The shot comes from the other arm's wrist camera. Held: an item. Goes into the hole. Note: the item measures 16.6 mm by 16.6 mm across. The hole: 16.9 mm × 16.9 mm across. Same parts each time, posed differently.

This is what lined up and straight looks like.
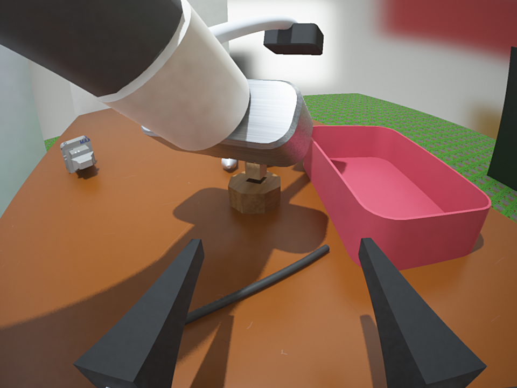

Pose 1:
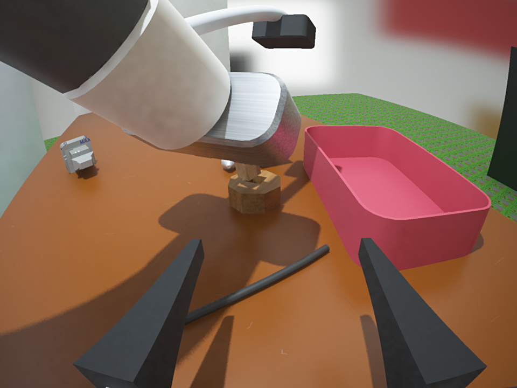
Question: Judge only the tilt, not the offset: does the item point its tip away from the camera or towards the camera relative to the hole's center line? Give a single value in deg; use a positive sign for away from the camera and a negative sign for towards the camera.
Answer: 5

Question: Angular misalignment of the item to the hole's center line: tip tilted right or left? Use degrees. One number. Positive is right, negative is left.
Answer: 9

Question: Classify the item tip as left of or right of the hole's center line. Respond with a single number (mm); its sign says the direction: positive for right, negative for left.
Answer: -6.8

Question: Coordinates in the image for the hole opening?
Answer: (256, 179)

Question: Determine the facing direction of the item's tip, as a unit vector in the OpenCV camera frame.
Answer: [0.19, 0.81, 0.56]

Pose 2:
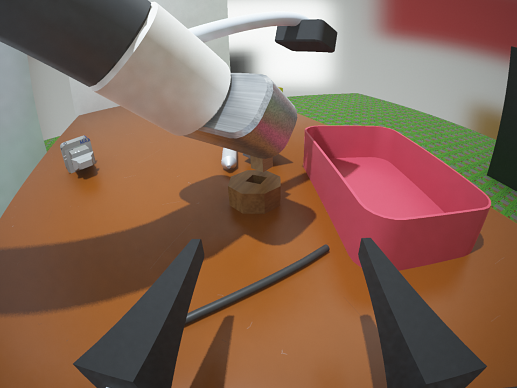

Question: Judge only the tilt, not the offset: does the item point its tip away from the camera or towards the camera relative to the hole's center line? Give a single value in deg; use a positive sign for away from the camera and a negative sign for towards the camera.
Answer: 3

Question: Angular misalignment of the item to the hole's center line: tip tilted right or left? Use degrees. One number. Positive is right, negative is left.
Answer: 1

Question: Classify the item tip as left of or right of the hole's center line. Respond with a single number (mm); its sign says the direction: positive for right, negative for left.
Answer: 6.3

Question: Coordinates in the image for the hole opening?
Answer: (256, 179)

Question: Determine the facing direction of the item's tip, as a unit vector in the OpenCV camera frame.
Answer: [0.04, 0.84, 0.54]

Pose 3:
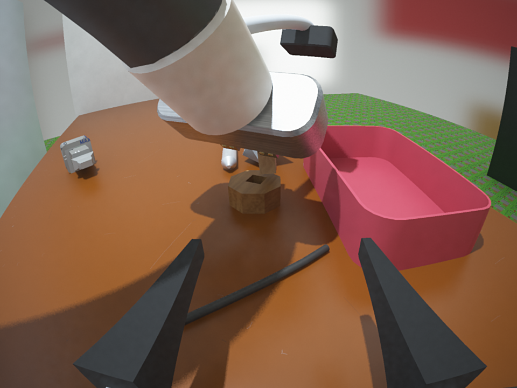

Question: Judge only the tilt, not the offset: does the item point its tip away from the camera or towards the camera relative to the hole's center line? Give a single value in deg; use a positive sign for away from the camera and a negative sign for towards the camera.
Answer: 3

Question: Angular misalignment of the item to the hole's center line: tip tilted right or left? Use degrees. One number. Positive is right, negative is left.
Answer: 5

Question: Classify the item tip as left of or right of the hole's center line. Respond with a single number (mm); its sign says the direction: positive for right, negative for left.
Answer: 13.0

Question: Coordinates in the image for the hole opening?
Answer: (256, 179)

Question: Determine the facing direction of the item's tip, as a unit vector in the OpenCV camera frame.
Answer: [0.12, 0.84, 0.53]

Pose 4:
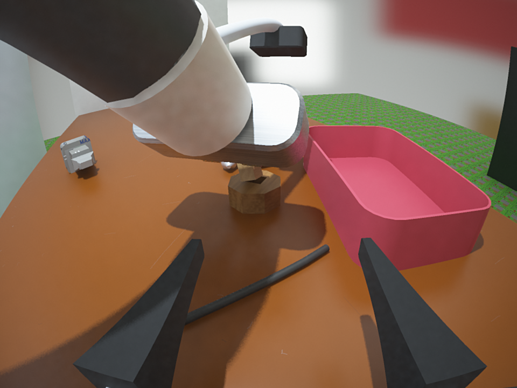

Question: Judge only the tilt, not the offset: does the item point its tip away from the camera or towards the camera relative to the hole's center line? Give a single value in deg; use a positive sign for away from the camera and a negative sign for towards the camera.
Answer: -16

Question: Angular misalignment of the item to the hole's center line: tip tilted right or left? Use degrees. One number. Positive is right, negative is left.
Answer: 12

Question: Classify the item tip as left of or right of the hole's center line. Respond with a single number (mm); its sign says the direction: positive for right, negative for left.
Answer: -4.1

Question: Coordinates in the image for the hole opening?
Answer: (256, 179)

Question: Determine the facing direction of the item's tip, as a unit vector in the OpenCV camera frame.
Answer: [0.23, 0.95, 0.22]

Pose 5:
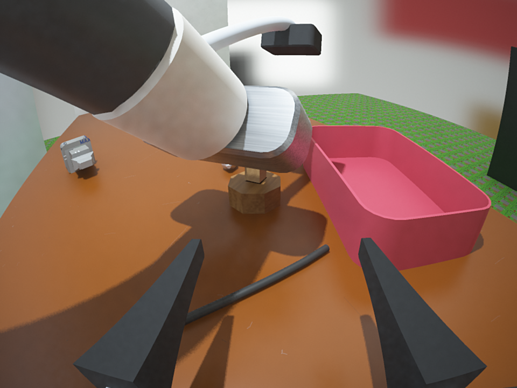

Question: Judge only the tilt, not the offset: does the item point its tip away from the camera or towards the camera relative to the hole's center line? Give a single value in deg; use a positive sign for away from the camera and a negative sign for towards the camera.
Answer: -2

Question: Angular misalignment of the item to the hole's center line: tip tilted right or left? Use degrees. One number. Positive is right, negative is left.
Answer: -2

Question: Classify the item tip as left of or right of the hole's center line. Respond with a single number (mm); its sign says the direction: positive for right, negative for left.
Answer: -0.7

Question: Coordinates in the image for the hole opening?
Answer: (256, 179)

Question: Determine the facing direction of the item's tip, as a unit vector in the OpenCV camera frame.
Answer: [-0.01, 0.89, 0.46]

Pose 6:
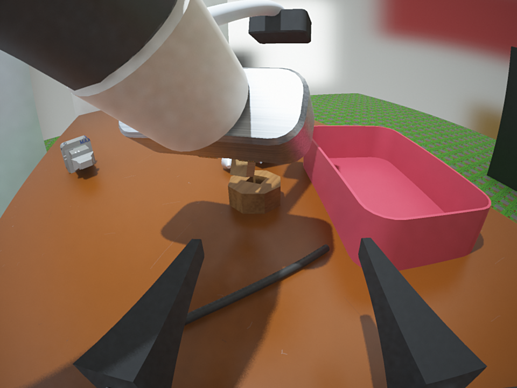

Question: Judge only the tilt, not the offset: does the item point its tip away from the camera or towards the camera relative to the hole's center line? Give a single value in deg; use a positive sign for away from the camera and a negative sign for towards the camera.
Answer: -19

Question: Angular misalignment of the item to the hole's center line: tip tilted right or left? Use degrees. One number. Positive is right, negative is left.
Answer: -9

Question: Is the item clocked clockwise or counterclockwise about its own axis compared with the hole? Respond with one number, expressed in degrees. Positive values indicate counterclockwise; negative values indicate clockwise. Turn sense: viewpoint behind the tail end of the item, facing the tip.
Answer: 0

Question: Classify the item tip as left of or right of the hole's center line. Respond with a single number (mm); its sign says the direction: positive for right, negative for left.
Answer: -13.7

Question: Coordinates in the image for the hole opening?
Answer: (256, 179)

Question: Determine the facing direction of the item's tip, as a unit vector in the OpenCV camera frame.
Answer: [-0.11, 0.98, 0.17]

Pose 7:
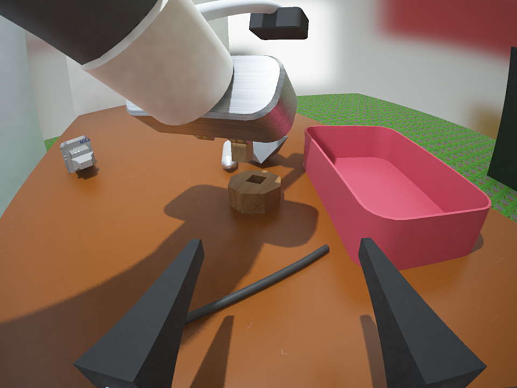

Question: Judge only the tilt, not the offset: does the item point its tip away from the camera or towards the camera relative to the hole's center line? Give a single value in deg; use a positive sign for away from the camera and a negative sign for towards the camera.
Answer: -4

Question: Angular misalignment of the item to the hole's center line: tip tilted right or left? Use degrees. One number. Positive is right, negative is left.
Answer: 0

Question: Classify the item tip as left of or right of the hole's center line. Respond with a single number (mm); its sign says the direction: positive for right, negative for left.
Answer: -13.1

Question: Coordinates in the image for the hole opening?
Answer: (256, 179)

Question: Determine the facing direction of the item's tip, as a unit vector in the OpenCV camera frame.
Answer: [0.02, 0.91, 0.42]
